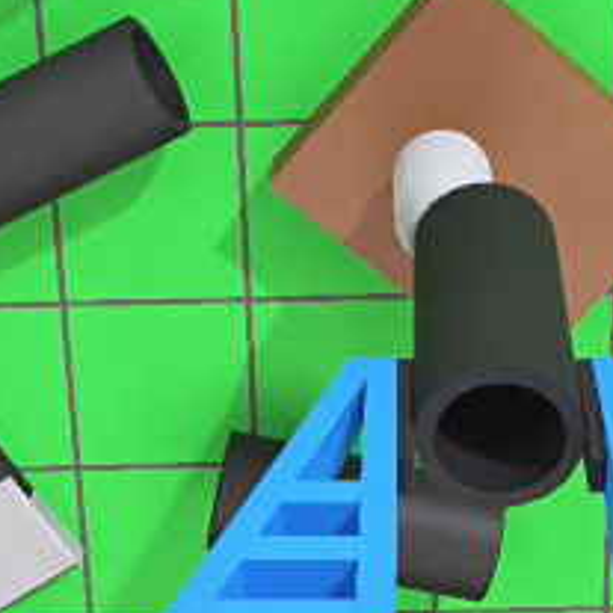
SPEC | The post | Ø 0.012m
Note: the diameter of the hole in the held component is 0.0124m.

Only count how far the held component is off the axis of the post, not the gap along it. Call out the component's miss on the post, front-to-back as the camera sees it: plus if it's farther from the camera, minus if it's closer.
+1 mm
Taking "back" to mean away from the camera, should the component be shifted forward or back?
forward
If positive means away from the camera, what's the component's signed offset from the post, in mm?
+1 mm
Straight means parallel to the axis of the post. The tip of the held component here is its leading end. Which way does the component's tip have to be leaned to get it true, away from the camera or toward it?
Away
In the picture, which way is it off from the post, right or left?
right
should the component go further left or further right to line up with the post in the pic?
further left
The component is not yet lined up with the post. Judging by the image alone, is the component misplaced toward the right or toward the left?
Toward the right
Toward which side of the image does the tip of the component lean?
Right
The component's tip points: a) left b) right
b
